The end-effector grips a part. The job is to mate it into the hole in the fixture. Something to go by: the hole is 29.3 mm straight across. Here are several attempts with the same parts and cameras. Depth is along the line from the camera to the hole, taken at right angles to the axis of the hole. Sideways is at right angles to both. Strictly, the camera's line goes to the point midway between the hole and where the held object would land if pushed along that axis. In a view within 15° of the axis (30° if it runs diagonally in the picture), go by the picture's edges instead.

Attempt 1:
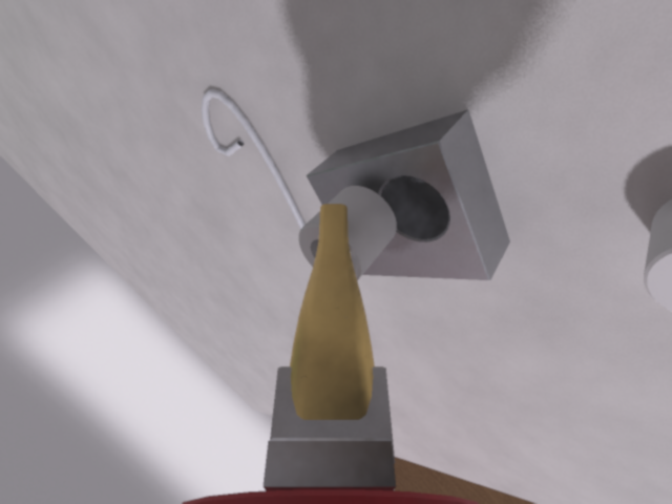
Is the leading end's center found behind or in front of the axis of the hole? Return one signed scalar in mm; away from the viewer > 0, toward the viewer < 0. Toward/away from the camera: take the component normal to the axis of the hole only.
+14.2
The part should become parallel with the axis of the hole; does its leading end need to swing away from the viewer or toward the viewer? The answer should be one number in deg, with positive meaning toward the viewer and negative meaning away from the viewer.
0

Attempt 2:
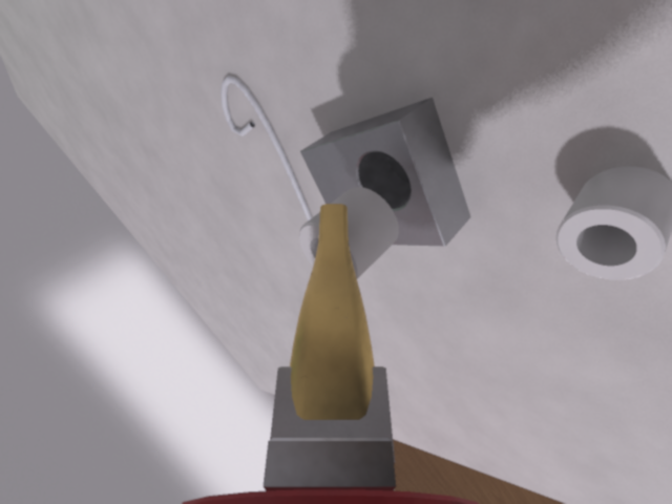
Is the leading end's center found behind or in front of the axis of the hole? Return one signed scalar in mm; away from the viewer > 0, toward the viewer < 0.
-5.8
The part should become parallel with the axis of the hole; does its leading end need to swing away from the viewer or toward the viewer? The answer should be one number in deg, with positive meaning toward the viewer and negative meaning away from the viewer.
0

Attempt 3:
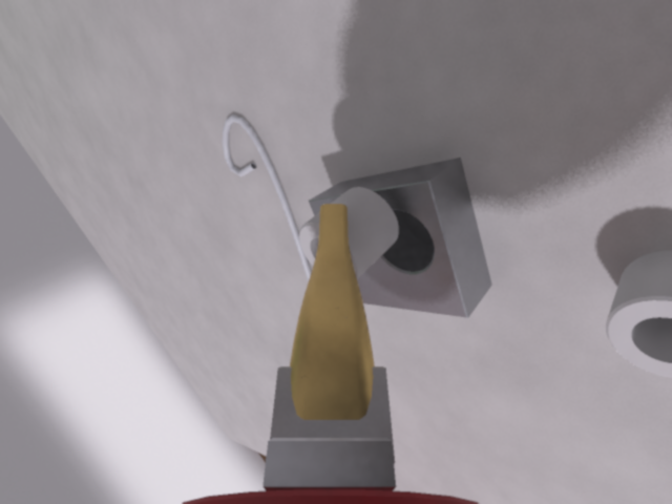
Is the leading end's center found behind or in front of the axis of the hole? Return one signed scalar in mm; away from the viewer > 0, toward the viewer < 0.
+0.8
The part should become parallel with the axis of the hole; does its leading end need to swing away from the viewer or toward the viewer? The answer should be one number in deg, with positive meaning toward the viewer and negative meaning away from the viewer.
-6

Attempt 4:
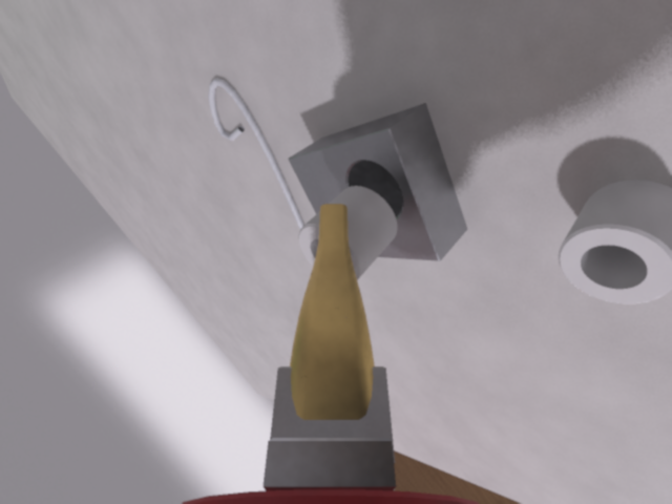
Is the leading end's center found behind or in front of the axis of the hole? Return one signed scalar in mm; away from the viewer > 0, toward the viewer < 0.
-0.8
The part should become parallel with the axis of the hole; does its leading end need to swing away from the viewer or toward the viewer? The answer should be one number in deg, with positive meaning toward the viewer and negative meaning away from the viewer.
+2

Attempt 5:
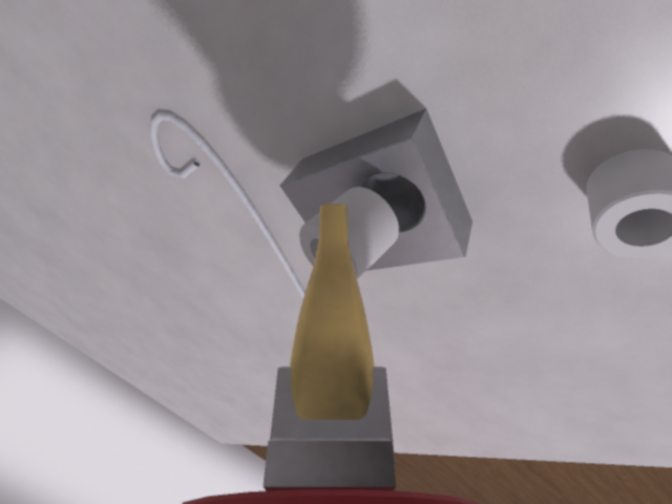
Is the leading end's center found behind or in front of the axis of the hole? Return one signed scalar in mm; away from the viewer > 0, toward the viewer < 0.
+2.9
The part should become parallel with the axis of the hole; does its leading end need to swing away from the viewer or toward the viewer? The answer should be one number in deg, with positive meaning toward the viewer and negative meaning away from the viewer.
-7

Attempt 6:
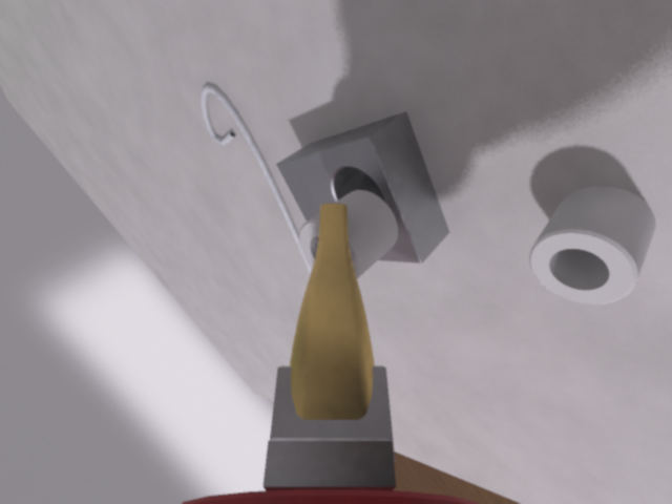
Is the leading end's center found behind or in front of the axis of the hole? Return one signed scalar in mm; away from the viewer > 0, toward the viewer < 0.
-7.4
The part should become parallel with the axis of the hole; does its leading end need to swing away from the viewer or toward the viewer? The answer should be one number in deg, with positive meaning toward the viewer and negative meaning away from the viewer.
+5
